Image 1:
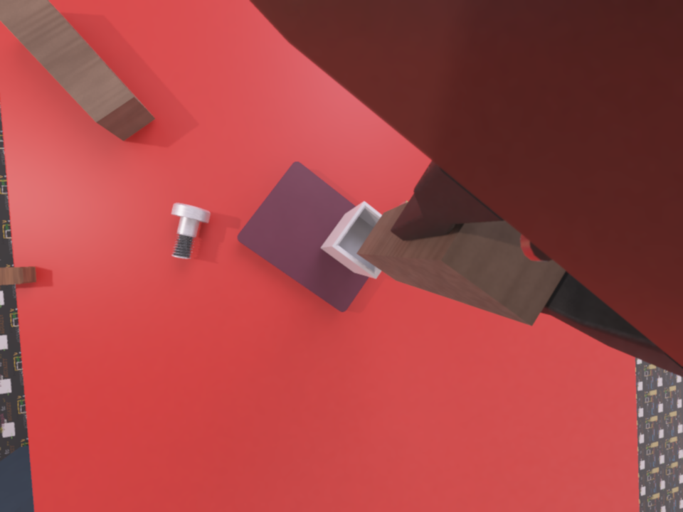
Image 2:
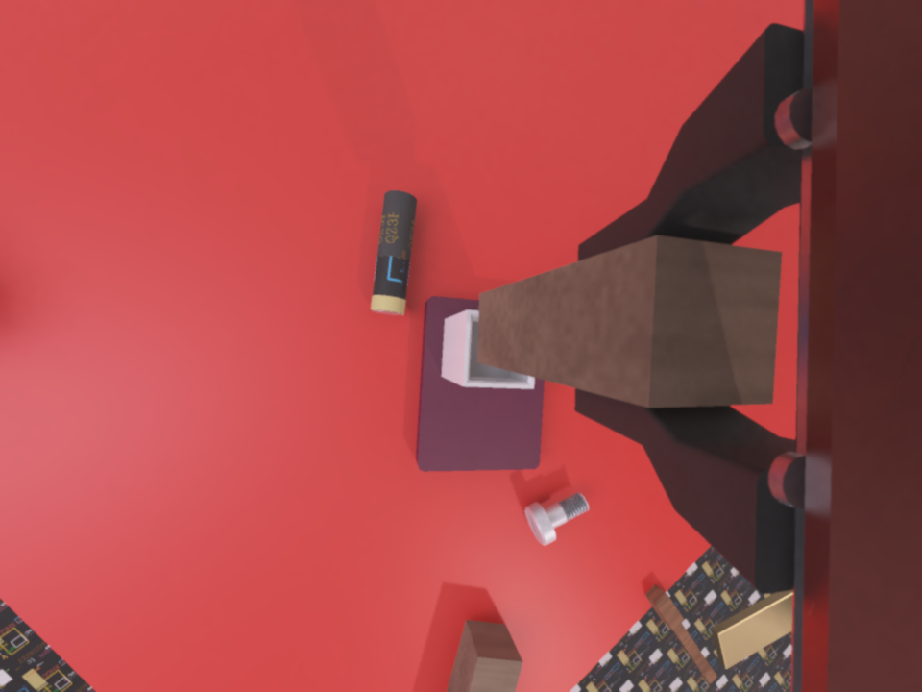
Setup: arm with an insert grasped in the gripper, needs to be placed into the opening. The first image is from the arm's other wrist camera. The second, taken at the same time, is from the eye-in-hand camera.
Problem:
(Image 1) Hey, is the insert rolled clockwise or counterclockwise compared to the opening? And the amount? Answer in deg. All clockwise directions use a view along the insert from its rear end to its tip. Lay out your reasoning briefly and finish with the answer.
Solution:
Across its tip, its midline runs from [376, 267] to [403, 226]
Matched to the opening, that would run from [375, 266] to [403, 227]
So it's rolled about 2° counterclockwise
Answer: 2° counterclockwise

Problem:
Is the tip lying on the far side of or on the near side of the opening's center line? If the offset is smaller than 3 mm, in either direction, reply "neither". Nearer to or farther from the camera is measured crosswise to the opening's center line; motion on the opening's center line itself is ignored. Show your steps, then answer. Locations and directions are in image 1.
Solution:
Image 1: tip at [389, 246], opening at [370, 240]
Image 2: tip at [510, 329], opening at [501, 350]
Let g be the gap along the axis, d the offset away from image 1's camera, and s the offset downward in image 1
s ≈ 4.9 mm
In image 1 it looks 10.0 mm out along the axis: 0.31 g + 0.95 d - 0.05 s = 10.0
In image 2 it looks 3.2 mm out along the axis: 0.34 g - 0.61 d + 0.72 s = 3.2
Solving: g = 11.6 mm, d = 7.0 mm
Answer: Far side

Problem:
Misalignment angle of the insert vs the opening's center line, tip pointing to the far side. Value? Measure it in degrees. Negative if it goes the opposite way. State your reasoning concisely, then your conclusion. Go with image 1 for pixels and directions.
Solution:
Tip at [389, 246]
50 mm back along its center line: [436, 245]
If it were straight, that would be at [443, 243]
The difference has a component of 7.1 px to the near side
At about 2.53 px/mm, that's 7.1 / 2.53 = 2.8 mm
Its rear end leans asin(2.8 / 50) = 3° that way, so its tip points to the far side
Answer: 3
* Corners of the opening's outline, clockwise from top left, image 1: [365, 207], [400, 235], [375, 272], [338, 245]
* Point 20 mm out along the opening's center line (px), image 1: [382, 238]
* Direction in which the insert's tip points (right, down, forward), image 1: [-0.15, -0.03, 0.99]
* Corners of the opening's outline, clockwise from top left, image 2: [472, 316], [532, 321], [528, 382], [469, 380]
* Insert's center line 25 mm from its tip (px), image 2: [540, 328]
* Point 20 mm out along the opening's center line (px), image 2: [519, 350]
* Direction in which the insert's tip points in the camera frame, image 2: [-0.26, -0.04, 0.96]
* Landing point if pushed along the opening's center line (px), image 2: [500, 330]
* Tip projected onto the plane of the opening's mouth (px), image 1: [382, 247]
